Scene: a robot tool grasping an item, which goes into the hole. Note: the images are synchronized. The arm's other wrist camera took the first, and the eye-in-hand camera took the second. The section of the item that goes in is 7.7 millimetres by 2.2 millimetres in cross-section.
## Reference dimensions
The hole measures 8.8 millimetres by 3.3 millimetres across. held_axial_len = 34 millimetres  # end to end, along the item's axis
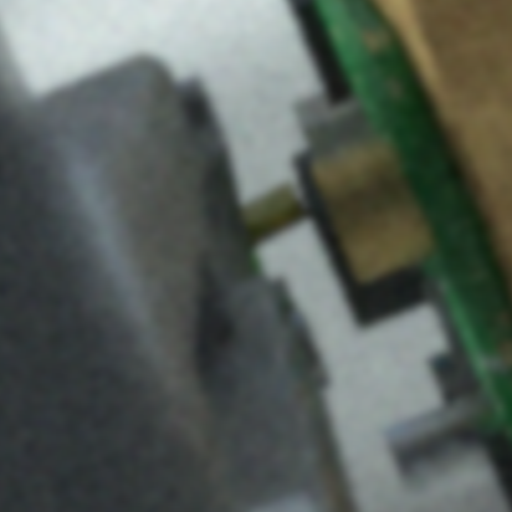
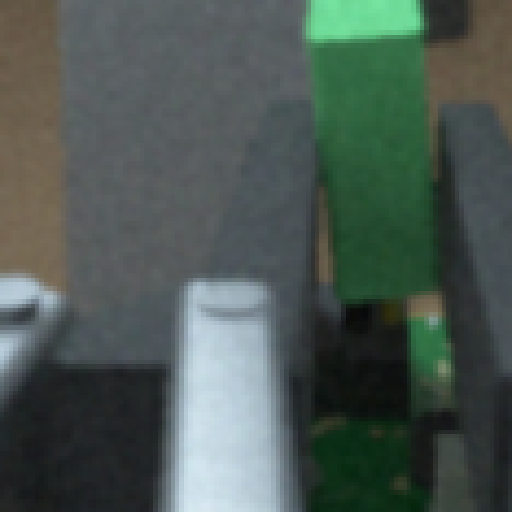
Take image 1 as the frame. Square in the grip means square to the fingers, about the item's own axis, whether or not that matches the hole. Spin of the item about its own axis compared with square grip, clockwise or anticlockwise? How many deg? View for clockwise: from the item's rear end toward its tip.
0 deg
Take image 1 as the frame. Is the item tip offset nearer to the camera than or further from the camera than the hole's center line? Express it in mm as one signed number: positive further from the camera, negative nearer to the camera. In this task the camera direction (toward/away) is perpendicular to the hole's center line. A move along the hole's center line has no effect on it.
0
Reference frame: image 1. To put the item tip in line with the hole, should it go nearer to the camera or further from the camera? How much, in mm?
0 mm
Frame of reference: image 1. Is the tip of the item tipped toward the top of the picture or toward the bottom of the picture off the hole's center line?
Up
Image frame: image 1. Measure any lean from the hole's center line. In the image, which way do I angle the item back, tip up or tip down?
Tip down
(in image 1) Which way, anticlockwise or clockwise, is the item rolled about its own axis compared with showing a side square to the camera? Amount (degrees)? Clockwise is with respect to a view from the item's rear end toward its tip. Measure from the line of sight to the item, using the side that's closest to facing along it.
Hard to tell from this view: somewhere between 39 deg clockwise and 11 deg clockwise. I'd look again from closer, or from another side.
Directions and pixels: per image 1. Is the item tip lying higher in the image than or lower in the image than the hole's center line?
Higher
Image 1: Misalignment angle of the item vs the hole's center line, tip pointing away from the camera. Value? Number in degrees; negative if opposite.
0
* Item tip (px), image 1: (299, 198)
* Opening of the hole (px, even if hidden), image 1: (321, 240)
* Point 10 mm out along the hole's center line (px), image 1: (218, 281)
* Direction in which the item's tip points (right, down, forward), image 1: [0.87, -0.48, -0.06]
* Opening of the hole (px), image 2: (355, 316)
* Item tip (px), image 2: (390, 306)
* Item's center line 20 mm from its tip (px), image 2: (374, 133)
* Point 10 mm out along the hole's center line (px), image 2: (357, 228)
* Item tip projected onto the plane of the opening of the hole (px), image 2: (390, 309)
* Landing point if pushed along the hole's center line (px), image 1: (303, 196)
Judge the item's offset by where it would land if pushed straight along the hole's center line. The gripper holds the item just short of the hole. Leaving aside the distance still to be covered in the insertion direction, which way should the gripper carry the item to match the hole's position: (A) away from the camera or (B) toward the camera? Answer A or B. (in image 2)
B
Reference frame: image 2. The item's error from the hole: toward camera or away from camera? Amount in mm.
Away from camera, 2 mm.
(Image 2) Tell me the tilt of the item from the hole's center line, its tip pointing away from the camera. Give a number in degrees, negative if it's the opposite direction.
3
